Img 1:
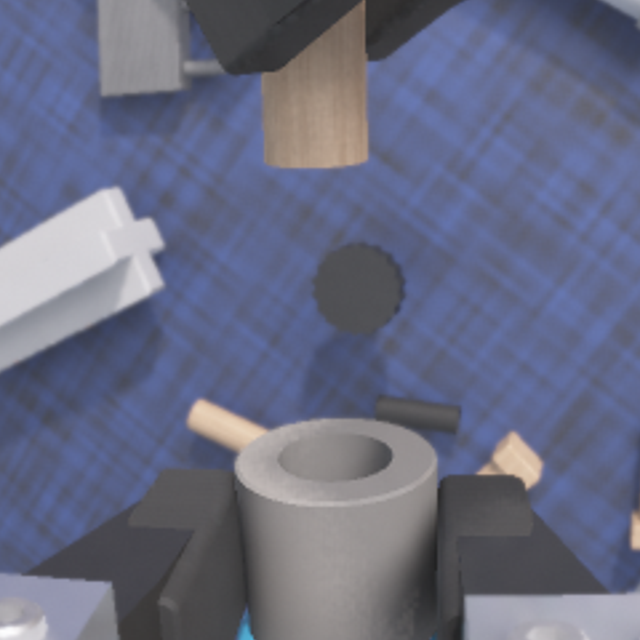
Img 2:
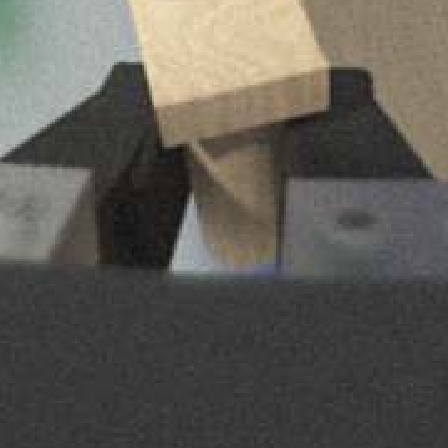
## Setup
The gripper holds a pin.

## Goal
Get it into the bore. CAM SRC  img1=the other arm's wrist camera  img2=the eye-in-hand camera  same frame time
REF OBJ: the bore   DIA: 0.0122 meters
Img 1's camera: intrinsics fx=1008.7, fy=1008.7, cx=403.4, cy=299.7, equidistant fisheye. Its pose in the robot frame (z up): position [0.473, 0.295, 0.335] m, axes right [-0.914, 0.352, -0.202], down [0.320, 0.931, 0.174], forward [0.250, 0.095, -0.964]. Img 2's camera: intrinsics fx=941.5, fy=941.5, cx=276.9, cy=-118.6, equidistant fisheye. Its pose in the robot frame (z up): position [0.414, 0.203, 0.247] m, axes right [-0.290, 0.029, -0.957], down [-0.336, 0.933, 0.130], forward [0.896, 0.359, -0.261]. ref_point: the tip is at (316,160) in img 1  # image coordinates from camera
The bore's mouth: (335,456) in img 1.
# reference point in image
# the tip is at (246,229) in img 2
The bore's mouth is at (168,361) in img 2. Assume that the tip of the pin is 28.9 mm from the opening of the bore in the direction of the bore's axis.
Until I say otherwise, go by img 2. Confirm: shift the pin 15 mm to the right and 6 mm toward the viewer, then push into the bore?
No. That move goes the wrong way. Move the pin 15 mm to the left and 6 mm toward the viewer. Then guide it straight in.
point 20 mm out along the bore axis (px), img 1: (328,272)
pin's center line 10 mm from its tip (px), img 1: (313,72)
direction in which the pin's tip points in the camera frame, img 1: [0.01, 0.96, 0.28]
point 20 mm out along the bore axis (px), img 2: (150,318)
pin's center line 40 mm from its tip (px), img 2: (225,52)
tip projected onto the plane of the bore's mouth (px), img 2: (255,306)
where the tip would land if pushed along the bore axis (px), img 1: (325,399)

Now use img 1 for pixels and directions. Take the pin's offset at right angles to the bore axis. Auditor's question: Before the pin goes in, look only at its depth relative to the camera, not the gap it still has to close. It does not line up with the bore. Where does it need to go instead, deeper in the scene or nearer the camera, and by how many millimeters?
Nearer the camera, 16 mm

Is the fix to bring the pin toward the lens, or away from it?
Toward the lens, 16 mm.
